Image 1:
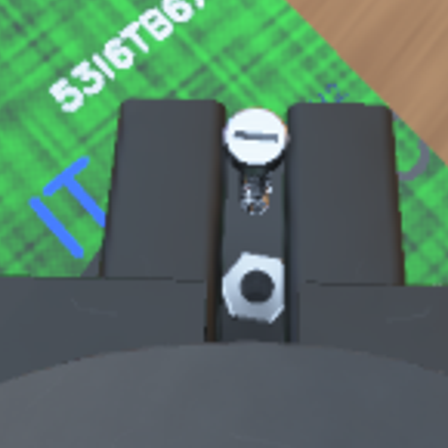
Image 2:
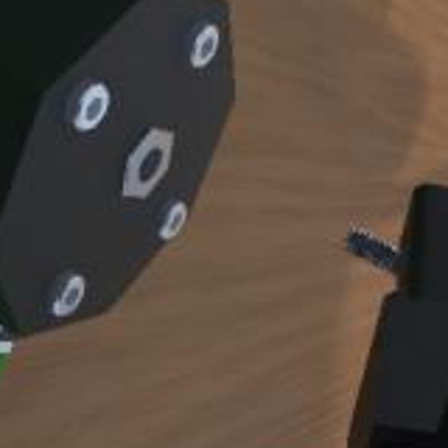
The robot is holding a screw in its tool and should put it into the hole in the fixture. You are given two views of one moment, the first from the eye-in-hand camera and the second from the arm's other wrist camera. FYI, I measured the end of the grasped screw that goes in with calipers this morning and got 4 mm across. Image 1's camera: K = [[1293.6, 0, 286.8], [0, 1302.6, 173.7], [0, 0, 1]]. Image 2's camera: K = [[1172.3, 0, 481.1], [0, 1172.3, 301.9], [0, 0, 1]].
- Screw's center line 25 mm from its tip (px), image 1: (255,139)
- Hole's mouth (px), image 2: (150,165)
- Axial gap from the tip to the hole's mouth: 29.7 mm
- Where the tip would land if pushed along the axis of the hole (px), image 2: (171,144)
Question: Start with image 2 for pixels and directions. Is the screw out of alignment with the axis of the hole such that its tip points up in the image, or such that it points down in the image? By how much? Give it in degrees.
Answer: 0°
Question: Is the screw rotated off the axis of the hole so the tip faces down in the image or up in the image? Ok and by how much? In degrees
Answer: 0°
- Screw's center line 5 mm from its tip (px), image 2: (381,254)
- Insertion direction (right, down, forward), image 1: [-0.03, 0.31, 0.95]
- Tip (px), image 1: (254,201)
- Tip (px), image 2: (350,238)
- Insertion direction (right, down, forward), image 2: [-0.88, -0.46, 0.14]
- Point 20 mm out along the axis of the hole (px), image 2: (271,229)
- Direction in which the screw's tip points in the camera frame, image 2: [-0.88, -0.46, 0.14]
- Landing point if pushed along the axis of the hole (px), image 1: (253,256)
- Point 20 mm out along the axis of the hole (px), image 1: (258,254)
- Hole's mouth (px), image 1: (256,286)
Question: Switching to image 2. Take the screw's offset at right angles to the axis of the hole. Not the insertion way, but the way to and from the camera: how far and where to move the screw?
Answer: 2.8 mm closer to the camera
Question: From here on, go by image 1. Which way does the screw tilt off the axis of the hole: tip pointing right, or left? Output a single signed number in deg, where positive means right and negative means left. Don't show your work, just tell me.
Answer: 0
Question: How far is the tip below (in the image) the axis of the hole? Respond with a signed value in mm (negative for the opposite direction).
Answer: -4.8
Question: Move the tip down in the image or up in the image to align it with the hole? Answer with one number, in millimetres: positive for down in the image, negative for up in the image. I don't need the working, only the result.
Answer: 4.8
